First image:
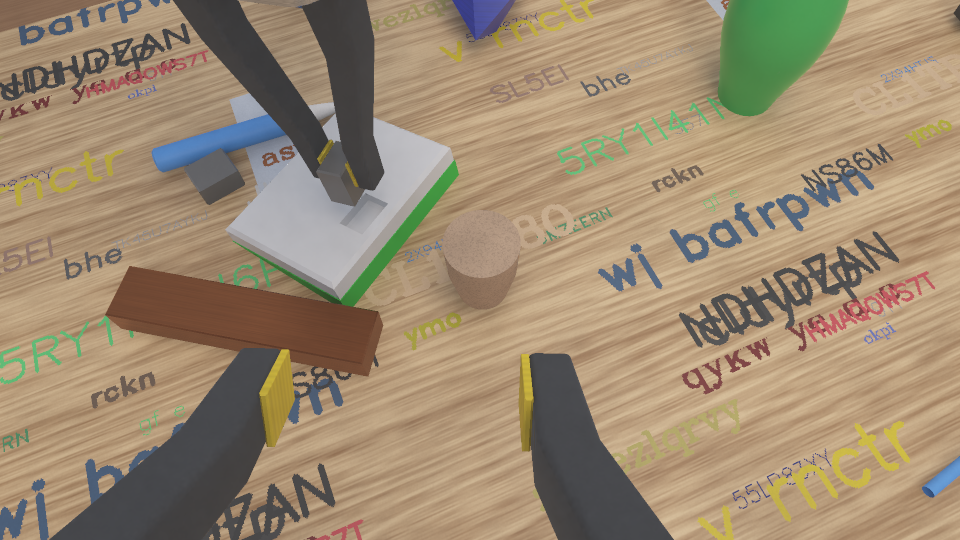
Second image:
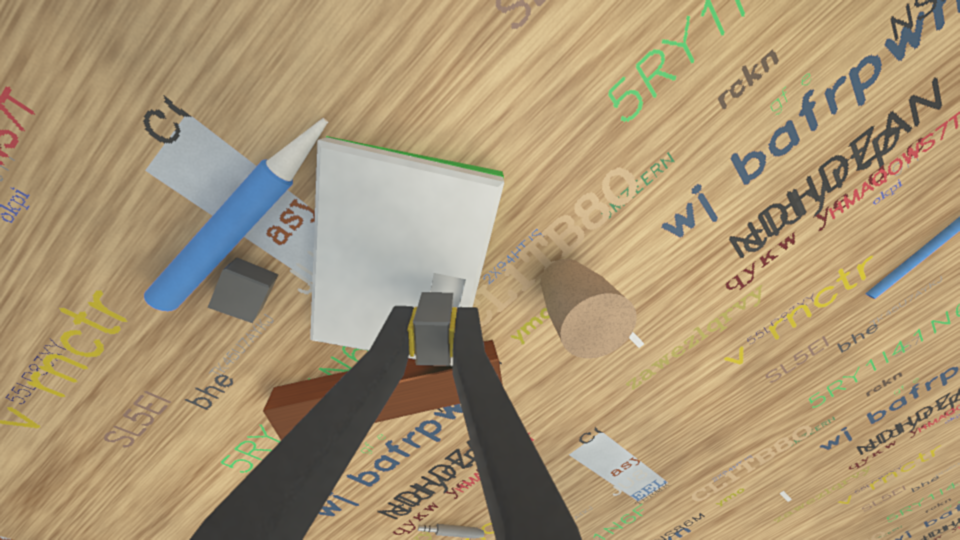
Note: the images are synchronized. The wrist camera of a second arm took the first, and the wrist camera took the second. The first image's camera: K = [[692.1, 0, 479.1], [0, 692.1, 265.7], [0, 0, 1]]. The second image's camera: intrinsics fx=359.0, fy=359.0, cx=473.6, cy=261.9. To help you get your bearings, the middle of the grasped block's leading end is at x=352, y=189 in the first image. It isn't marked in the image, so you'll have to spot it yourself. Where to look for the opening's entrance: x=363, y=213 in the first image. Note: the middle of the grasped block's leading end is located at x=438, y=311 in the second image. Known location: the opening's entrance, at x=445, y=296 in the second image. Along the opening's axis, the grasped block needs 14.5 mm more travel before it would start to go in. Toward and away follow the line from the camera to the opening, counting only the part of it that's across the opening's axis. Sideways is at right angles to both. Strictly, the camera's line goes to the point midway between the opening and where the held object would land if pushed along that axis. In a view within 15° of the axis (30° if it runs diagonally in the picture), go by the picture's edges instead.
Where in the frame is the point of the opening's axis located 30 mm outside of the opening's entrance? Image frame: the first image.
x=343, y=169

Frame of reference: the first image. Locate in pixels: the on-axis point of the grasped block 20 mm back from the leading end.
x=338, y=158

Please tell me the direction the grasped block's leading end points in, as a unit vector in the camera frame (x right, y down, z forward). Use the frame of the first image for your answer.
[0.15, 0.54, 0.83]

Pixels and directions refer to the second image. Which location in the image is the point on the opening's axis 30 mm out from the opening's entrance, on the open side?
x=438, y=340

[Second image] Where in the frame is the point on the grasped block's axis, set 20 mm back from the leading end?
x=432, y=344

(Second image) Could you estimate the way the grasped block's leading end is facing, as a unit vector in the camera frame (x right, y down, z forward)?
[0.01, -0.42, 0.91]

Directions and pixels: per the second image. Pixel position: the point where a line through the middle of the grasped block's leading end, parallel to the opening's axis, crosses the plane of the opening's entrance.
x=441, y=292

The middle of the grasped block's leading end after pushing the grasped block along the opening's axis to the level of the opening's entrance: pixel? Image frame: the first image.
x=362, y=209

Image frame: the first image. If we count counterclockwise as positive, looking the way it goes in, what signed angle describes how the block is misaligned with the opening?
12°

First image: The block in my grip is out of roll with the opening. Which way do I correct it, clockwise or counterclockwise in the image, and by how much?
Clockwise, by 12°.

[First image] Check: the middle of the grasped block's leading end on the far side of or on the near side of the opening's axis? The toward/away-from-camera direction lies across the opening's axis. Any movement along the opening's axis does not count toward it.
Far side

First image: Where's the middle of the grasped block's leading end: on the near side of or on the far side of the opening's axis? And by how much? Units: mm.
Far side, 2 mm
